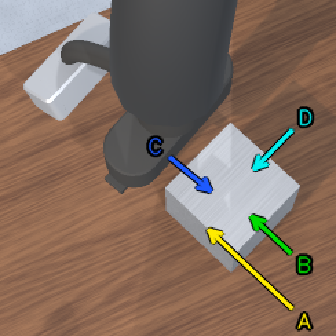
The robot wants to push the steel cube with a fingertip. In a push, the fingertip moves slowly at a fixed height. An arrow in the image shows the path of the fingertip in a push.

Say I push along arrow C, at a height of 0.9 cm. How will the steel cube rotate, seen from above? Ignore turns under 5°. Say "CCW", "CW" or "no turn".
no turn
